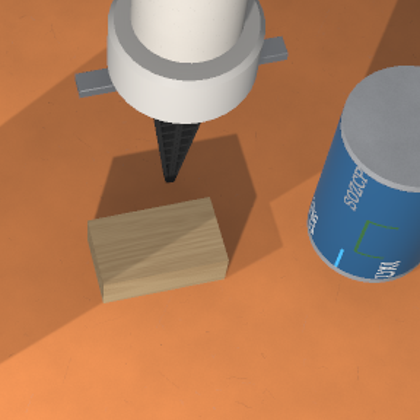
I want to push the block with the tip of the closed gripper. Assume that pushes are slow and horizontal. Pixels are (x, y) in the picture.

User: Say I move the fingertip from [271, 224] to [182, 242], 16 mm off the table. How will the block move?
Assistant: It slides along with almost no turn.
